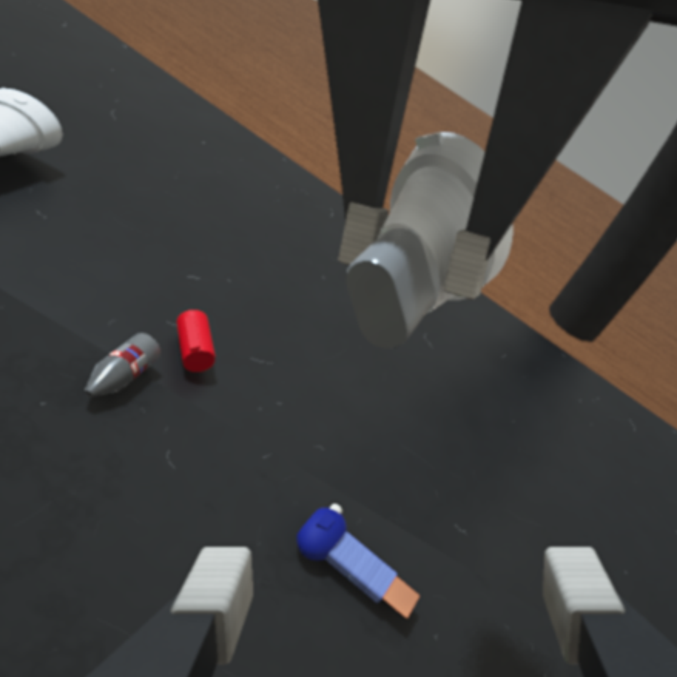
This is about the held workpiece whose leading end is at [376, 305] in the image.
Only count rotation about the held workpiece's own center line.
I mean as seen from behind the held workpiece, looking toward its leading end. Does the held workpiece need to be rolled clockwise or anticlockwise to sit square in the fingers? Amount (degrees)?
24° anticlockwise
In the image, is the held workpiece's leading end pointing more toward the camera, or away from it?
Toward
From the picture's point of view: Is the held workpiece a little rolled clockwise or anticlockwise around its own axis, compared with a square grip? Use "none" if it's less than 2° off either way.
Anticlockwise
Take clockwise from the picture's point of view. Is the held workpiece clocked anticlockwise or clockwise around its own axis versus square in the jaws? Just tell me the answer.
Anticlockwise
